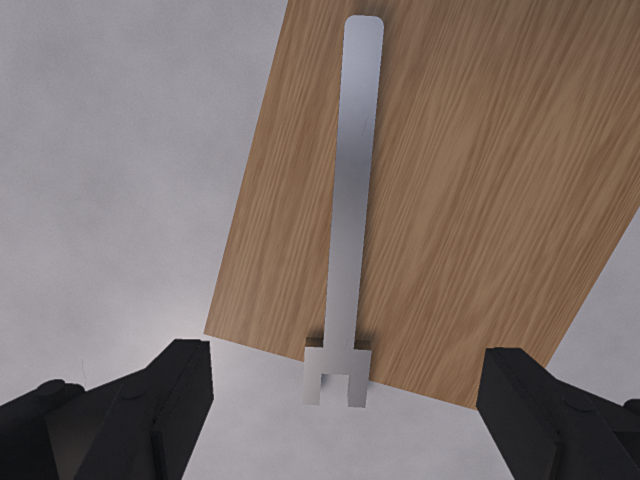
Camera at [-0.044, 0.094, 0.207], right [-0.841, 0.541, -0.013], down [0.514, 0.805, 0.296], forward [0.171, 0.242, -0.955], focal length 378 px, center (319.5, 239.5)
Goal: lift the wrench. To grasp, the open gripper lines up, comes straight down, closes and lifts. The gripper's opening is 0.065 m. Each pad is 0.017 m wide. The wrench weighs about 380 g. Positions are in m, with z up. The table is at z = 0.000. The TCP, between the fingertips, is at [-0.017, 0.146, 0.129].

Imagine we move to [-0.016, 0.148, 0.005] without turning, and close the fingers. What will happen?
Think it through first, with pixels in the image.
Open fingertips: [277, 234] and [394, 237]
Their height above the table: 0.005 m
Way in: clear.
The fingers overlap it by 0.005 m from their tips.
Width at the pads: 0.017 m
Once gripped, the pads press on it head-on.
Weight: about 380 g
Center of mass: [345, 255], 0.011 m horizontally from the middle of where it's gripped
The pads can hold that.
Answer: It's held firmly, and lifts cleanly.

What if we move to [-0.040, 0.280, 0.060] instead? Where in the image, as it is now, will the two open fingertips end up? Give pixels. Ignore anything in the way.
[456, 457] and [588, 460]

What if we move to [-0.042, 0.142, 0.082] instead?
[301, 243] and [488, 248]

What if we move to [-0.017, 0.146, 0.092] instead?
[243, 301] and [436, 306]

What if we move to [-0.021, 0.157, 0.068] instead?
[280, 289] and [442, 293]

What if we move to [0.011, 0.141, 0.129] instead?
[115, 405] and [372, 412]

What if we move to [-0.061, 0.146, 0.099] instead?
[357, 240] and [574, 245]

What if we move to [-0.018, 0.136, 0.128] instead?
[191, 336] and [464, 343]
